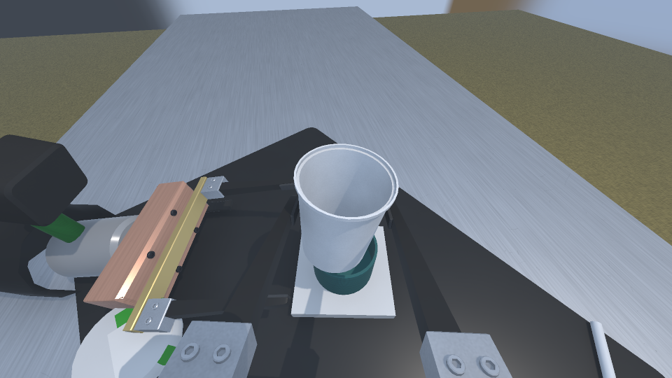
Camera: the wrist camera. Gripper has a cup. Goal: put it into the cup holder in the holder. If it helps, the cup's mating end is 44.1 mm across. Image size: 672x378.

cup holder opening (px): [344, 244]
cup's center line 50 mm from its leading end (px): [343, 195]
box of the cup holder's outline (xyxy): [313, 218, 375, 275]
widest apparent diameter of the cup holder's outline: 62 px
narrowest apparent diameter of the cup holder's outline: 56 px
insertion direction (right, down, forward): [0.00, 0.67, 0.74]
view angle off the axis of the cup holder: 29°
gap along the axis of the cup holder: 12 mm
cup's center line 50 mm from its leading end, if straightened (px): [333, 195]
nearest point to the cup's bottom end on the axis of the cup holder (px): [344, 236]
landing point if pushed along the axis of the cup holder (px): [334, 250]
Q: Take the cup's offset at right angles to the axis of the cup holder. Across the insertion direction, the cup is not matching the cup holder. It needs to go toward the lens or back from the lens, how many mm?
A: Back from the lens, 5 mm.
